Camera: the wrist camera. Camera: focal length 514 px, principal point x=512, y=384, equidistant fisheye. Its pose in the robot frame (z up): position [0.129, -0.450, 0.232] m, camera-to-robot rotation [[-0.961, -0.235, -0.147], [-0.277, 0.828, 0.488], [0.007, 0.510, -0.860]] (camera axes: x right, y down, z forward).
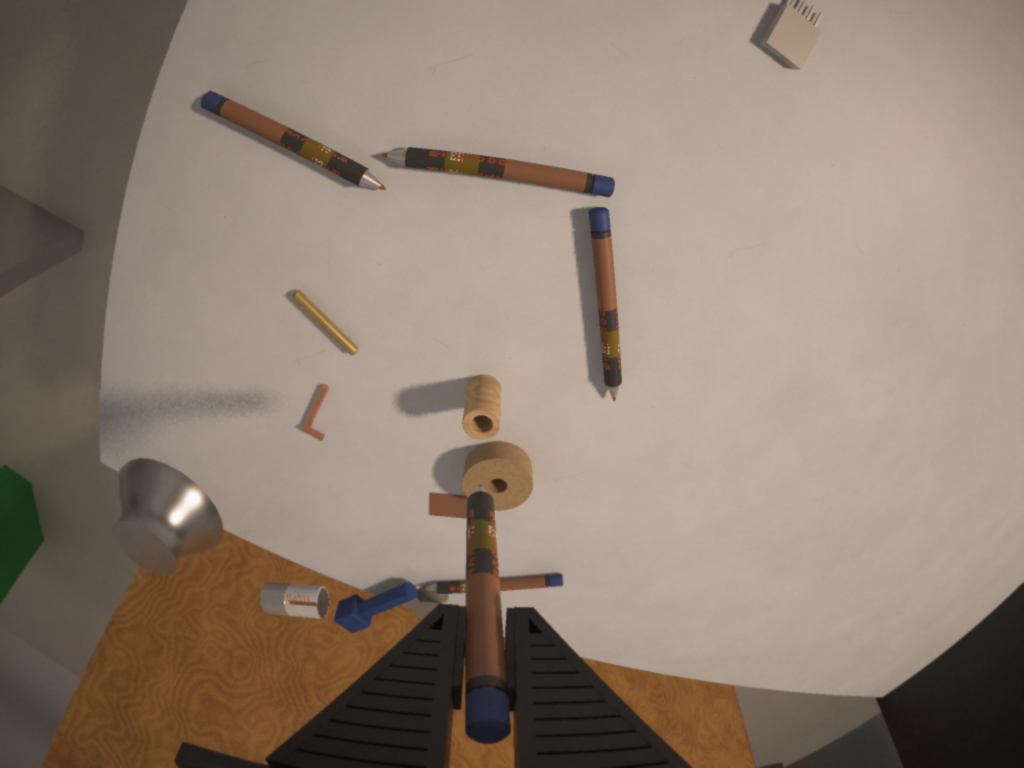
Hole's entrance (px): x=481, y=424
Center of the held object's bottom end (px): x=480, y=485
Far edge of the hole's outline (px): x=480, y=433
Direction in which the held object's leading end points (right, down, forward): [-0.07, -0.33, 0.94]
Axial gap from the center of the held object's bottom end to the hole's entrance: 60.3 mm
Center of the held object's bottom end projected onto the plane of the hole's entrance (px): x=485, y=397
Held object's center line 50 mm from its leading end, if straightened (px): x=473, y=598
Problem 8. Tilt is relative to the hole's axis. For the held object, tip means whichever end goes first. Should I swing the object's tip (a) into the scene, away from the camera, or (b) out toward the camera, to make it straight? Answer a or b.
b
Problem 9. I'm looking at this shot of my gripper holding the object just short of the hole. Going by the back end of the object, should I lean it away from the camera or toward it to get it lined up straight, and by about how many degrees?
Away from the camera, 12°
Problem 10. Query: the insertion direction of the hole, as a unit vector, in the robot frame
[0.00, 0.00, -1.00]
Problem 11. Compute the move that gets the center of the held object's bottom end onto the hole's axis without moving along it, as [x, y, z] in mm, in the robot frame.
[-1.8, 15.6, 0.0]
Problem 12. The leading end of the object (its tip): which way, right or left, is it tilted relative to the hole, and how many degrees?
Left, 2°
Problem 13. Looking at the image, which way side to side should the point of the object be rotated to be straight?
Right
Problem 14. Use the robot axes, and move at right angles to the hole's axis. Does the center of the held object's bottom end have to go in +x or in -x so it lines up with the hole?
-x
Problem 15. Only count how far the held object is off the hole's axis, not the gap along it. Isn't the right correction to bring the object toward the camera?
No
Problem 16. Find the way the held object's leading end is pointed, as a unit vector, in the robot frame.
[0.00, 0.21, -0.98]
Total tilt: 12°
